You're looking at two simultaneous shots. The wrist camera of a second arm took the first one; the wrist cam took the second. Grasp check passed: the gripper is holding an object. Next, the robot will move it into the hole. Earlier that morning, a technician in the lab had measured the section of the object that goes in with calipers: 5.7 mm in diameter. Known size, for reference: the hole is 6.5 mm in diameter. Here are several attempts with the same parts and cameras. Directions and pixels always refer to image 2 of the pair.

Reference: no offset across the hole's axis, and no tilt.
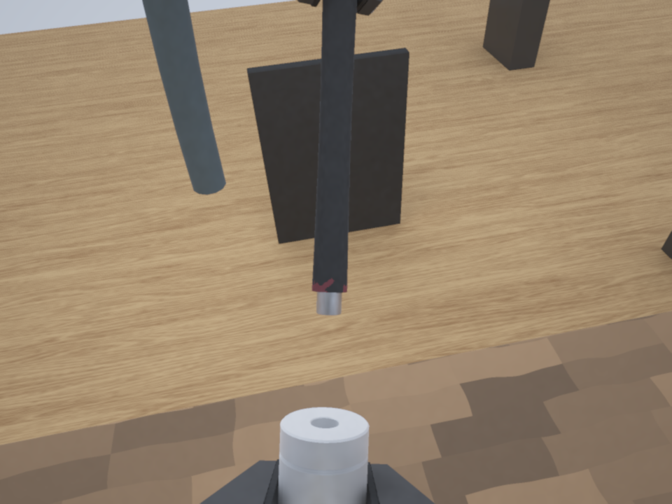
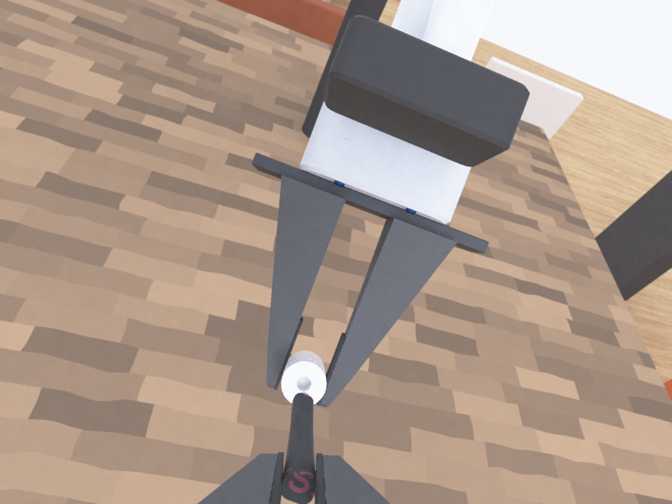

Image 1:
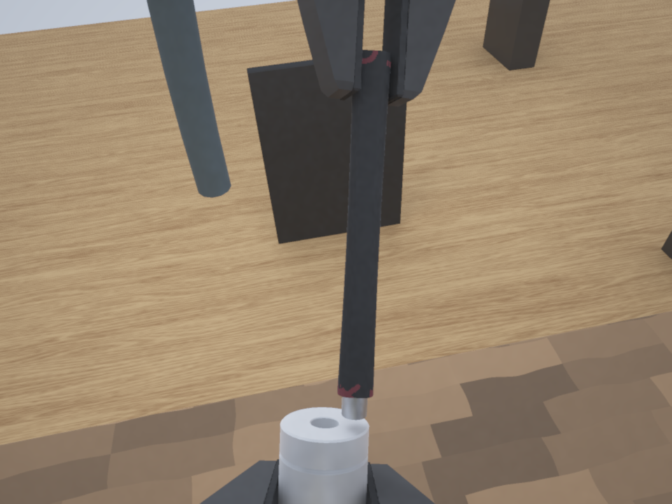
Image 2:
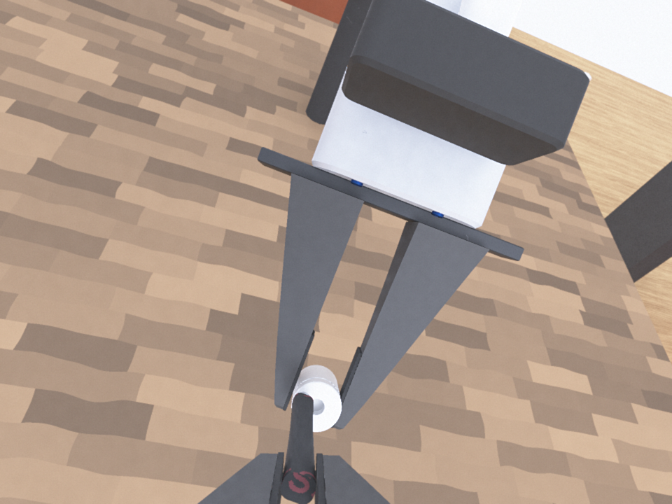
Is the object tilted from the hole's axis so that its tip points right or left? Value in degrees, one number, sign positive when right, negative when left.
0
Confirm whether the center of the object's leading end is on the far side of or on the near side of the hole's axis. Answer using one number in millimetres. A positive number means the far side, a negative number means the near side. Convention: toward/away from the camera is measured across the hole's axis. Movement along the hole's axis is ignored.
-4.2
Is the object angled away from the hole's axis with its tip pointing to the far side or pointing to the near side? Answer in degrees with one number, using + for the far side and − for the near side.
2

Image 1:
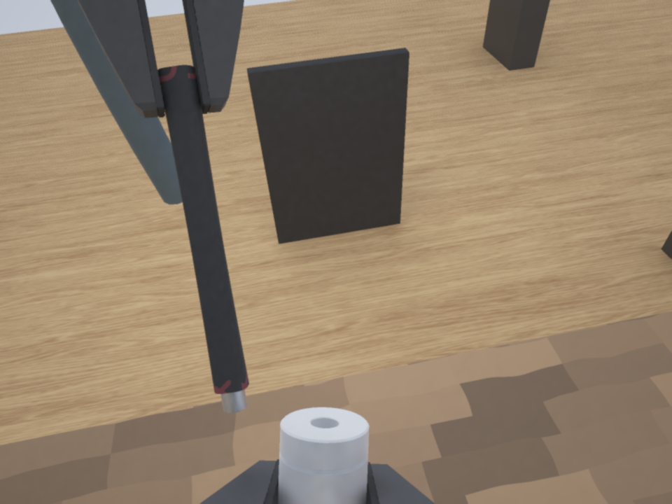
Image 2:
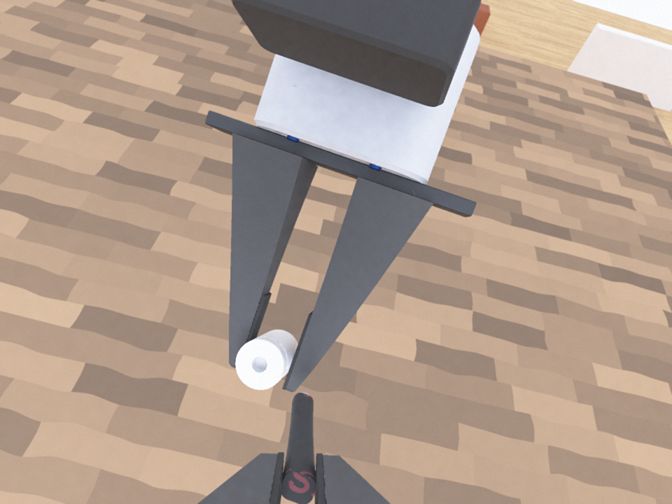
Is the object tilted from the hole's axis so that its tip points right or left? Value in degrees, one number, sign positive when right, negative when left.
-11
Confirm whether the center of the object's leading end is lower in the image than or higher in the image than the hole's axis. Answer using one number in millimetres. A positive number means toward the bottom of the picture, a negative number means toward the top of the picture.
12.7
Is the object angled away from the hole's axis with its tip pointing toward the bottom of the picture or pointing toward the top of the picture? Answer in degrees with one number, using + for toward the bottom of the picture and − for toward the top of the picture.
1

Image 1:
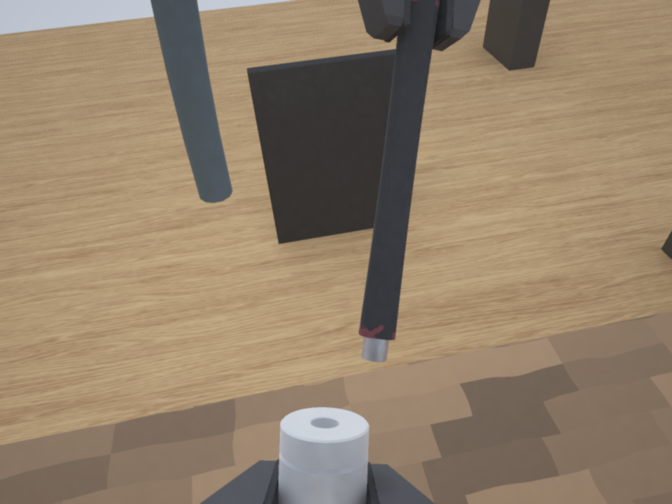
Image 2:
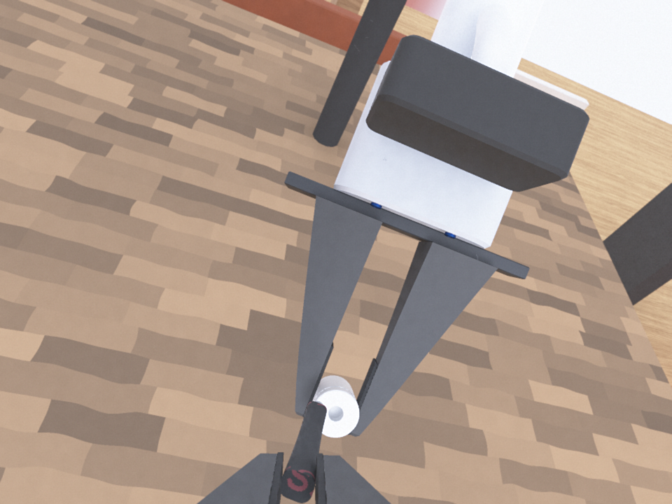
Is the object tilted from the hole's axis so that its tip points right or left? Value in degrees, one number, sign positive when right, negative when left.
4
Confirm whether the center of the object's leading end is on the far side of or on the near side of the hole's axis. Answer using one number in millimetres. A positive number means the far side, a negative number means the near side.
-8.0
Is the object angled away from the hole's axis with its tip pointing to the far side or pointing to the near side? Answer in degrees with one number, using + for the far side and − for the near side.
3

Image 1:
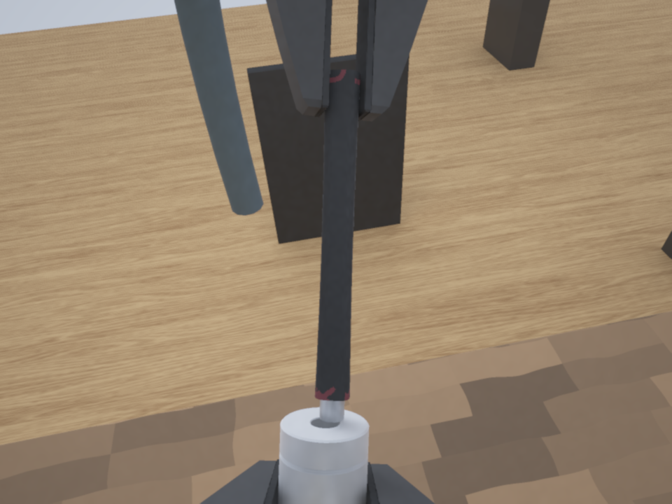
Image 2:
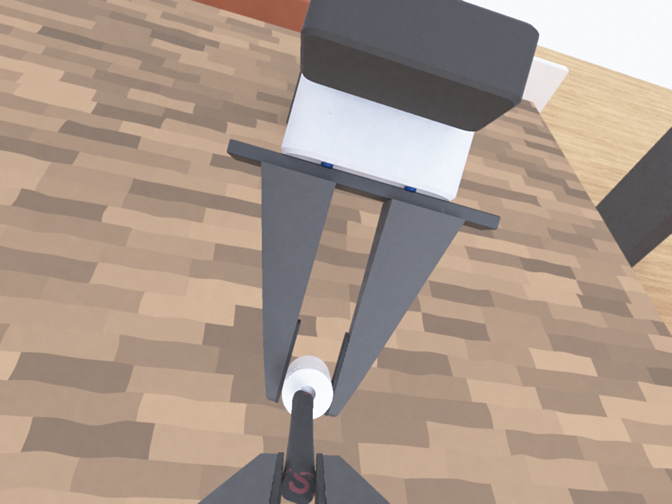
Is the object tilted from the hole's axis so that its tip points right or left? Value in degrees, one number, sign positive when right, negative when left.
0
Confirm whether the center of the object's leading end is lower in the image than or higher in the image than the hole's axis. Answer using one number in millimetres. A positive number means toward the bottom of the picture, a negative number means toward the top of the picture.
0.5
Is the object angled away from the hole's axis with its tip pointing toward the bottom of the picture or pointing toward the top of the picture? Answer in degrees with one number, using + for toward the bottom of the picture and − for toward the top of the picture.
-1

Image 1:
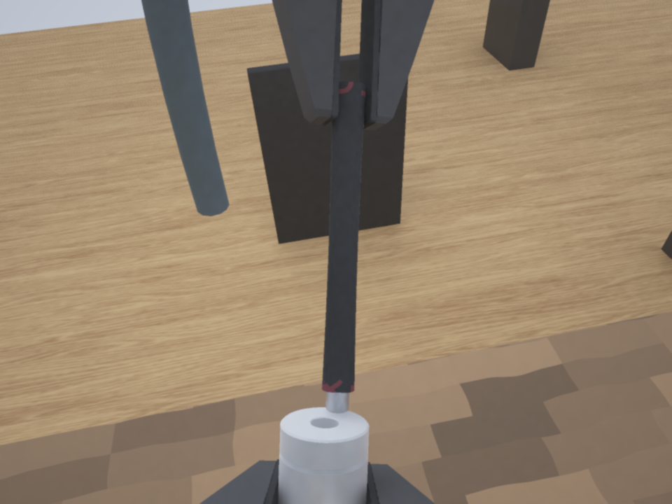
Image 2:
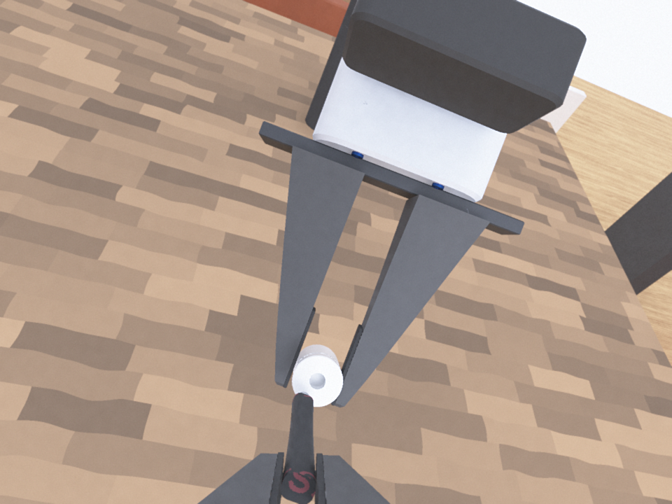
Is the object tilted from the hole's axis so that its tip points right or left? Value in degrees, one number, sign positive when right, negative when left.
0
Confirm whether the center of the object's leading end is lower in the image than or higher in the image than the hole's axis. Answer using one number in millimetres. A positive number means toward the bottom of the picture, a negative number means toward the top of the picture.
6.7
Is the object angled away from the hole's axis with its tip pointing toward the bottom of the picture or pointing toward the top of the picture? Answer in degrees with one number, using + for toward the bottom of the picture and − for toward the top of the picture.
0
